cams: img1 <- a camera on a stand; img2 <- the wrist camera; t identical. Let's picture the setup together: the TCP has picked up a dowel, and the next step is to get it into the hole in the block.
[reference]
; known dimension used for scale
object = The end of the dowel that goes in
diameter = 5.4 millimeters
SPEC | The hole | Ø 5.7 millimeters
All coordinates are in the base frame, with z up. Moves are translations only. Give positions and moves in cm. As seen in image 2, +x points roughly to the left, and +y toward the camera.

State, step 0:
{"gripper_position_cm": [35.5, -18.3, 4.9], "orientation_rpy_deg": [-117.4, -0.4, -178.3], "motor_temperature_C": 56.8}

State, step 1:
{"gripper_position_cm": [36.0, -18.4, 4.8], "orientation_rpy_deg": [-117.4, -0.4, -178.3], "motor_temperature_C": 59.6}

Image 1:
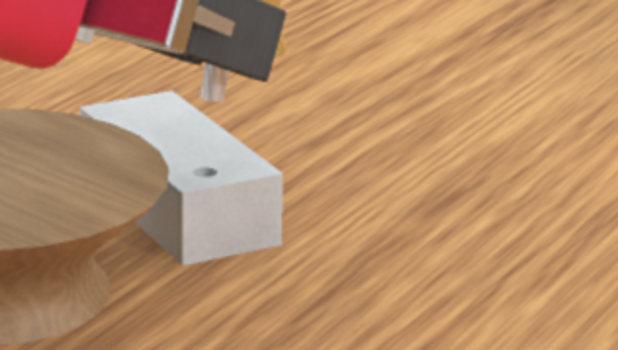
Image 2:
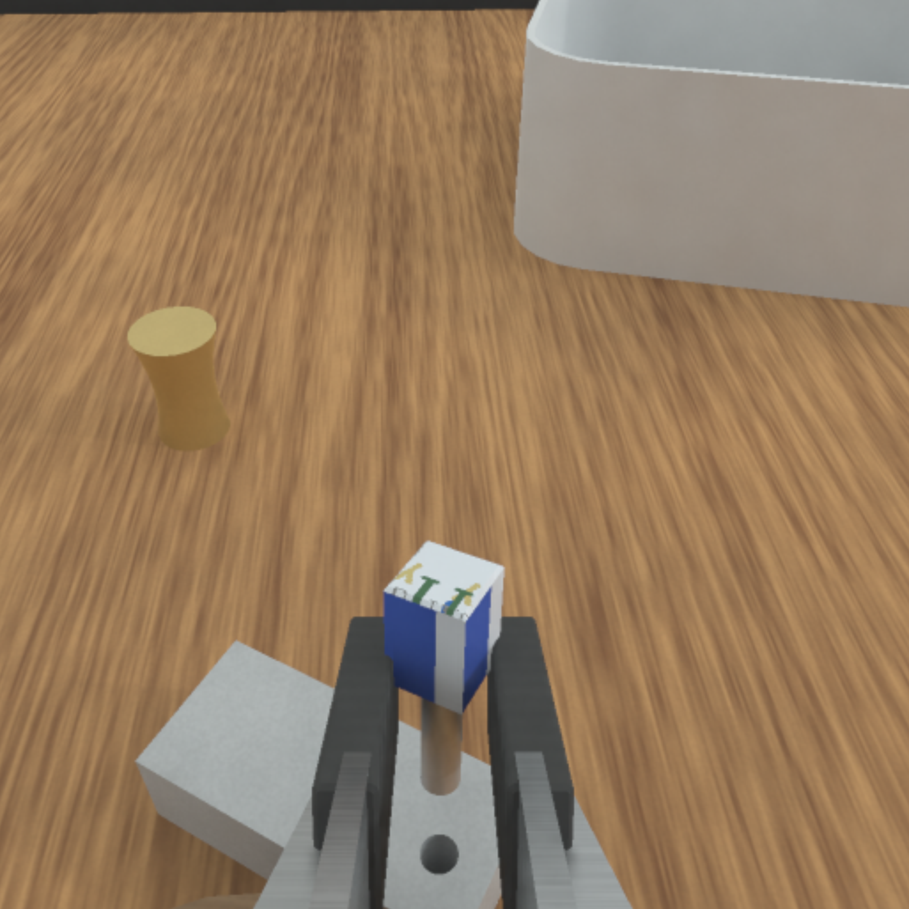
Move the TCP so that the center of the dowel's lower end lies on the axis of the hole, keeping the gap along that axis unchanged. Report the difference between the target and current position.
[0.0, 0.3, 0.0]

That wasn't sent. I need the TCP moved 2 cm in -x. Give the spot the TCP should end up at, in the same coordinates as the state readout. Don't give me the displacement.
[34.0, -18.4, 4.8]

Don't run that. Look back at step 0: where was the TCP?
[35.5, -18.3, 4.9]
